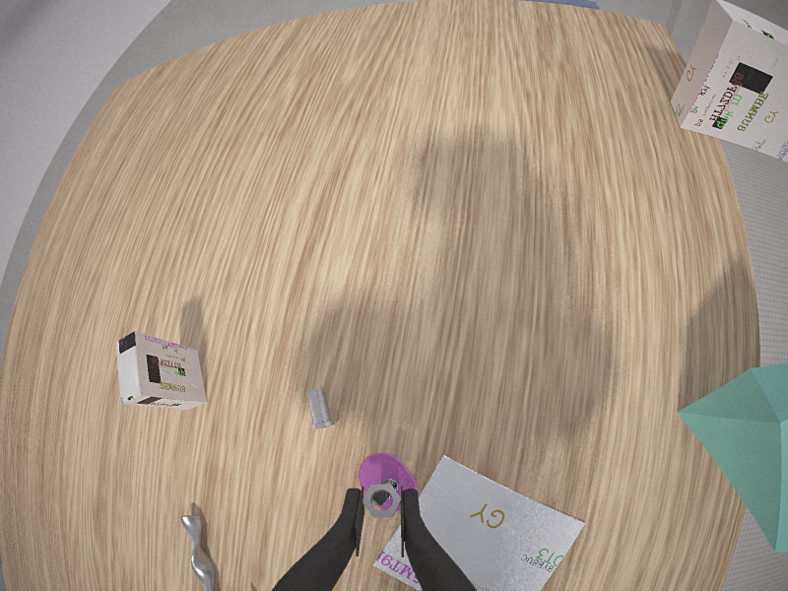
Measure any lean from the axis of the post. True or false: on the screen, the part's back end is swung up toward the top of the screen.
True

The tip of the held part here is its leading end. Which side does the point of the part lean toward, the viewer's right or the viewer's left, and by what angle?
The viewer's left, 11°

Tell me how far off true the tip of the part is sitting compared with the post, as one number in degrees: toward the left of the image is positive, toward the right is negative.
11°

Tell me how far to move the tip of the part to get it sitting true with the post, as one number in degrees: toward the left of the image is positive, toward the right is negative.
-11°

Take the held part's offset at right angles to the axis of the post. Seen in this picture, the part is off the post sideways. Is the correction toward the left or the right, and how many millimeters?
Toward the left, 3 mm

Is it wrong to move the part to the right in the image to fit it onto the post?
Yes

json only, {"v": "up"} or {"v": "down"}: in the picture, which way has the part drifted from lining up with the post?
{"v": "down"}

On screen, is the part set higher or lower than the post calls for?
lower

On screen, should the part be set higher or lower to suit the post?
higher
